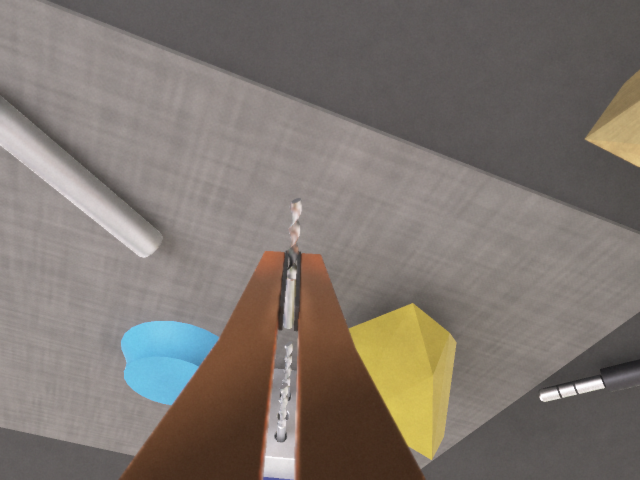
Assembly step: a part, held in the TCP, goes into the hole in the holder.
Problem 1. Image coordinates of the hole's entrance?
(283, 415)
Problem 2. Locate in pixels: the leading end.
(288, 325)
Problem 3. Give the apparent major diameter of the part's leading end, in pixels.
10
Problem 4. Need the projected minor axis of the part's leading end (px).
8
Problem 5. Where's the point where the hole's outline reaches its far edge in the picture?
(283, 410)
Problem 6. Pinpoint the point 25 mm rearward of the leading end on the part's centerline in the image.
(291, 278)
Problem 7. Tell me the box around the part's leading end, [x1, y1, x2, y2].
[283, 321, 293, 329]
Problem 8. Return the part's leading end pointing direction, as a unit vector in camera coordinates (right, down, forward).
[-0.08, 0.74, 0.67]
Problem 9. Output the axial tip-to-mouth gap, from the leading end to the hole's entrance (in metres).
0.0709
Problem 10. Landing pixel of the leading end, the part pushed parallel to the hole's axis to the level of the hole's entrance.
(282, 416)
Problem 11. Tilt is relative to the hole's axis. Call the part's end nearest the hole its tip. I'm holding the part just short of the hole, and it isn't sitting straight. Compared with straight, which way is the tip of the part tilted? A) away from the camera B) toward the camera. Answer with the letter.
B
